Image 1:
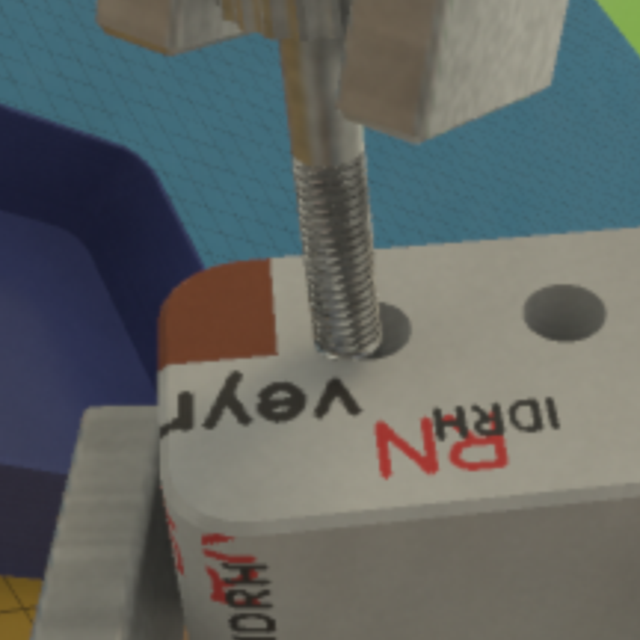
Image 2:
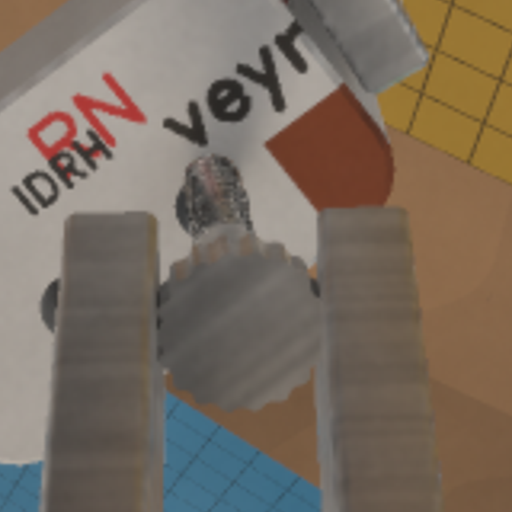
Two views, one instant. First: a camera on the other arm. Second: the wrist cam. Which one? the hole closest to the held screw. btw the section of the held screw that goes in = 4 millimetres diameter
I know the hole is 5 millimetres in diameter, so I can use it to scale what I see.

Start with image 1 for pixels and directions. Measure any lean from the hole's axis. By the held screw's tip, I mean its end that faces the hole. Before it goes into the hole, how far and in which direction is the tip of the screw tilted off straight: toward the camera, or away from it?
5° toward the camera

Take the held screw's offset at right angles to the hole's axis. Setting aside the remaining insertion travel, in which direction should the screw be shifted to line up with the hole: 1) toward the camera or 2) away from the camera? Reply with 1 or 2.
2

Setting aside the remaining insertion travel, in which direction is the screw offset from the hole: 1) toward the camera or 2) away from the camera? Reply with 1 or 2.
1

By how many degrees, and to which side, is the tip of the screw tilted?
2° to the right

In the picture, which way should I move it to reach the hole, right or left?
right

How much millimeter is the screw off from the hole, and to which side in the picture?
1.2 mm to the left
